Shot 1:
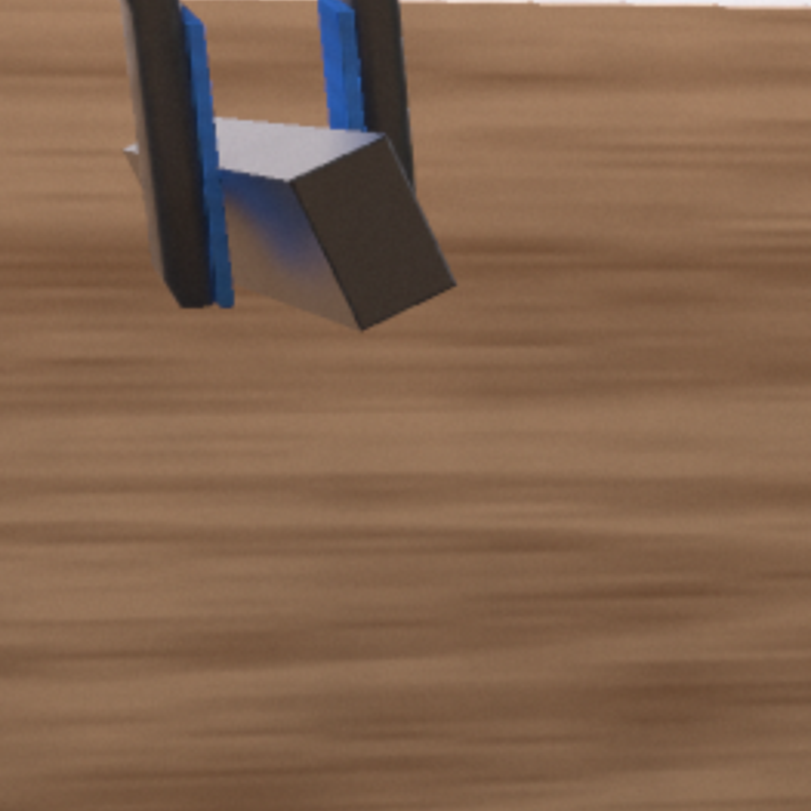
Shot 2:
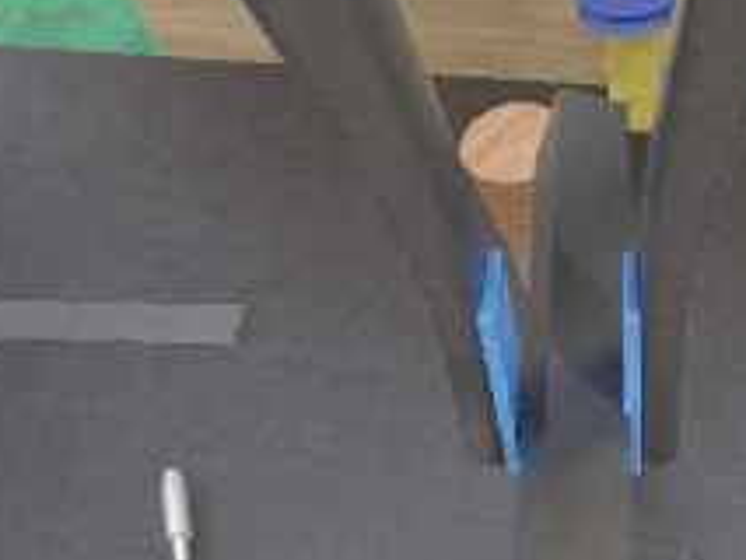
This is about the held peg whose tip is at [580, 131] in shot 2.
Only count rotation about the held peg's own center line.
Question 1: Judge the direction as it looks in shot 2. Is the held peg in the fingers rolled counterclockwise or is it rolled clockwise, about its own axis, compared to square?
Clockwise
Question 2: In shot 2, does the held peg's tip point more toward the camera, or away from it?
Away
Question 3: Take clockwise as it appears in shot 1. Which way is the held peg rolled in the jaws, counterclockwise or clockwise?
Counterclockwise
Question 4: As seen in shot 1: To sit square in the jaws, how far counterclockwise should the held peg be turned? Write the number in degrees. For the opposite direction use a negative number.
-19
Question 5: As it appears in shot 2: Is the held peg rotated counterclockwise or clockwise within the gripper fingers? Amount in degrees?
Clockwise, 19 deg
